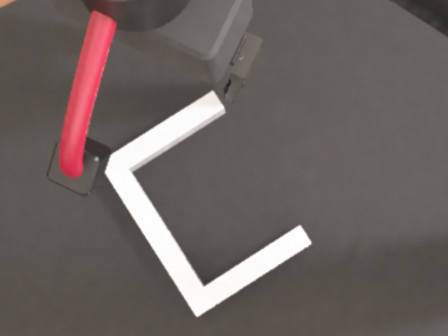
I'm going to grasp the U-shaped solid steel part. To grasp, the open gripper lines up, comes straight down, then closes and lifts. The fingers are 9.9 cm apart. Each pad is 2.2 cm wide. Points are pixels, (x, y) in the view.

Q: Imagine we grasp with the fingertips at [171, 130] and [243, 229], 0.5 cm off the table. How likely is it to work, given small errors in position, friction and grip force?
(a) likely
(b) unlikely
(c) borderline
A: b
